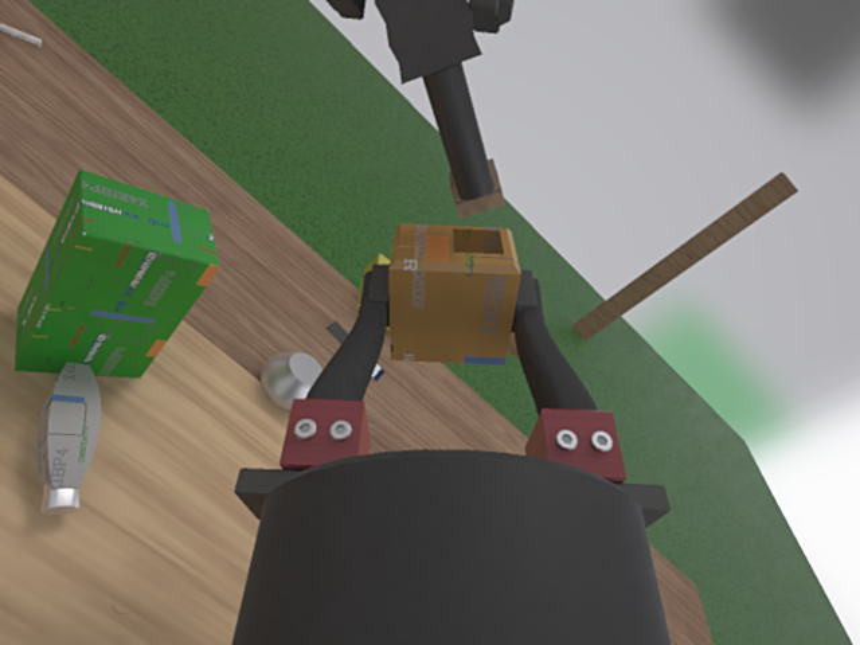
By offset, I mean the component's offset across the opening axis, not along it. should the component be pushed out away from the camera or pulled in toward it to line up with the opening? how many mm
pulled in toward the camera, 4.7 mm

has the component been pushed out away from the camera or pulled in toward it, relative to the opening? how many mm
pushed out away from the camera, 4.7 mm

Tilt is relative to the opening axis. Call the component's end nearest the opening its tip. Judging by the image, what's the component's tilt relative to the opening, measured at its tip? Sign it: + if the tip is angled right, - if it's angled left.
21°

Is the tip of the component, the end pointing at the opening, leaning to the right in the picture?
Yes
